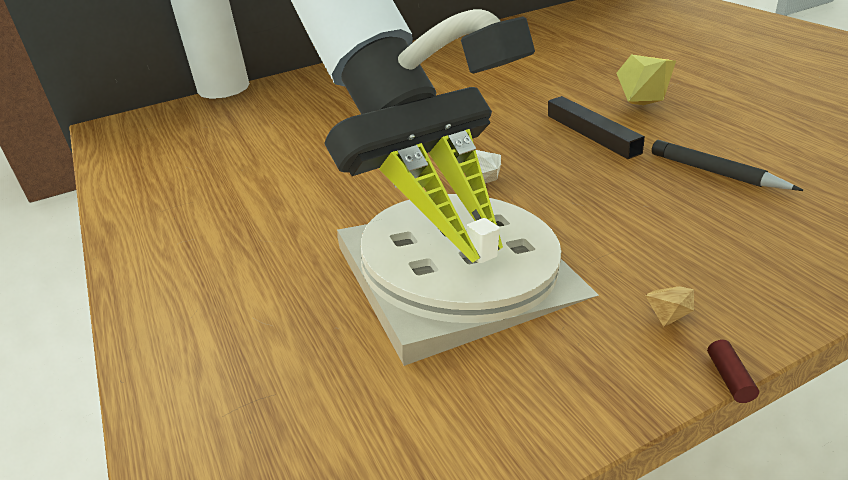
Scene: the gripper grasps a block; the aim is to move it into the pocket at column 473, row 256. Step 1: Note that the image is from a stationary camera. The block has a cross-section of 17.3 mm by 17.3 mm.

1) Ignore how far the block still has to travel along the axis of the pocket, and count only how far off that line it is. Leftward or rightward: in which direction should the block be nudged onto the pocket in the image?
Leftward

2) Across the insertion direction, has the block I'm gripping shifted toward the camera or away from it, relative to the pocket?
It has shifted toward the camera.

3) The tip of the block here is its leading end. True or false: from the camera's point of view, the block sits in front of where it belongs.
True

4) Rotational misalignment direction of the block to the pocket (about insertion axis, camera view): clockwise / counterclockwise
counterclockwise

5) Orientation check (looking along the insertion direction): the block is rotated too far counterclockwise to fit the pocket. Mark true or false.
True

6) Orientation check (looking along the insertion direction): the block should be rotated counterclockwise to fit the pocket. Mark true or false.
False
